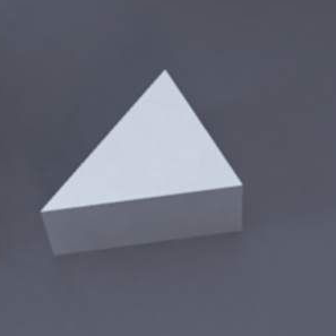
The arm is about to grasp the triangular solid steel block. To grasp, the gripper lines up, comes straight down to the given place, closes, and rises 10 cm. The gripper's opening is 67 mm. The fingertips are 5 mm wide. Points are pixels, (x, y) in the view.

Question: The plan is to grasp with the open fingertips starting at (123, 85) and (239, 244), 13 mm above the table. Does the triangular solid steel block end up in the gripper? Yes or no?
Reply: Yes
